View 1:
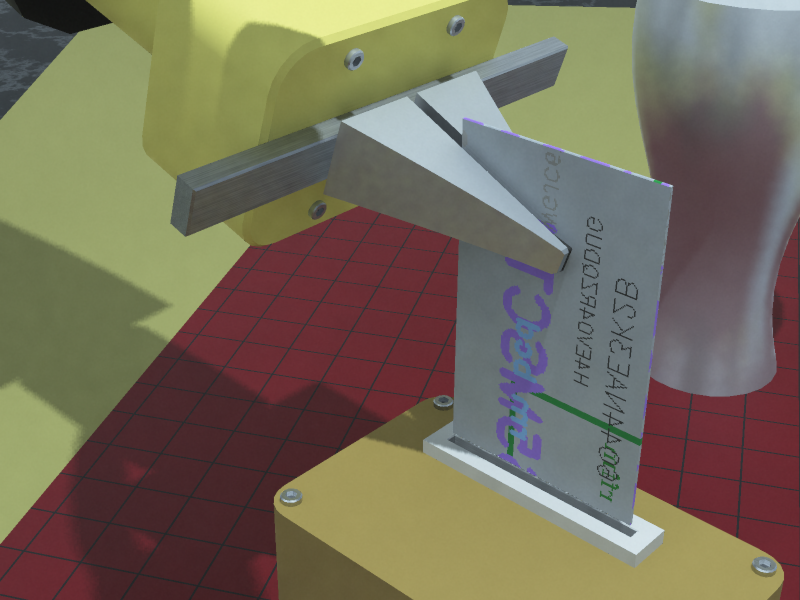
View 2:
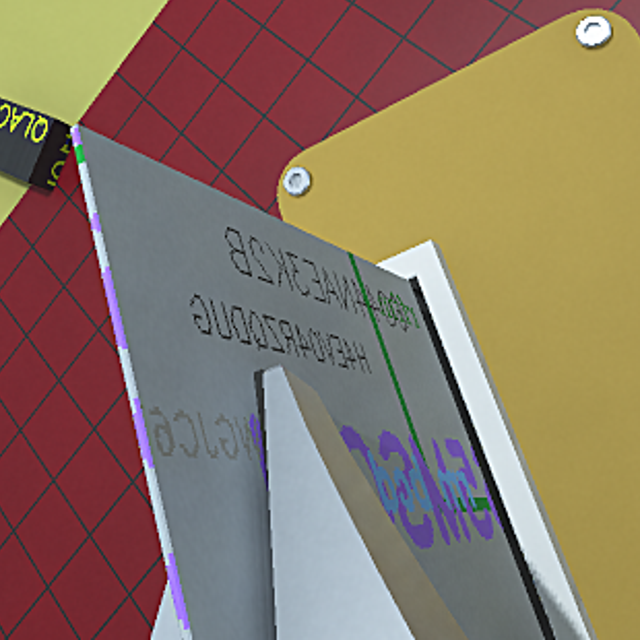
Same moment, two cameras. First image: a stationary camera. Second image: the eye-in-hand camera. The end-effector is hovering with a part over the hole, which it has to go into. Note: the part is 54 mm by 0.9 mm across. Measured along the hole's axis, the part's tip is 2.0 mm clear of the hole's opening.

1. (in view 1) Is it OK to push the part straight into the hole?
Yes. It's lined up and straight, so slide it straight in.
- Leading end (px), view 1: x=537, y=476
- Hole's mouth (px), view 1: x=537, y=482
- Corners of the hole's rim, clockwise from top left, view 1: x=448, y=439, x=455, y=434, x=637, y=530, x=630, y=536
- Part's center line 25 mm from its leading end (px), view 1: x=544, y=391
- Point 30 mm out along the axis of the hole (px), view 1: x=545, y=380
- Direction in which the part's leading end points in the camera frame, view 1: [-0.01, 0.87, 0.49]
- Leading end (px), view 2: x=469, y=446
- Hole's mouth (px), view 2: x=472, y=447
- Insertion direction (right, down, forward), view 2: [0.55, 0.28, 0.79]
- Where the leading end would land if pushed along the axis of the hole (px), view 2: x=473, y=447
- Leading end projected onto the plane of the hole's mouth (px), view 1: x=537, y=483
